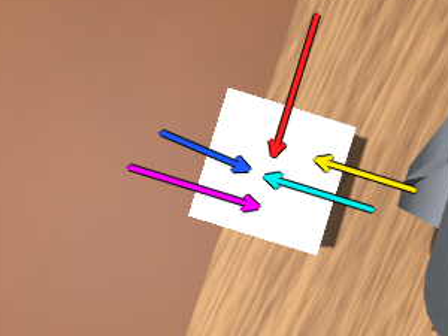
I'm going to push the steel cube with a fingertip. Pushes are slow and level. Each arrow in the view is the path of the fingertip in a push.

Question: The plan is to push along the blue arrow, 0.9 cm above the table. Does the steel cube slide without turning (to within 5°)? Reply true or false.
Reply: true
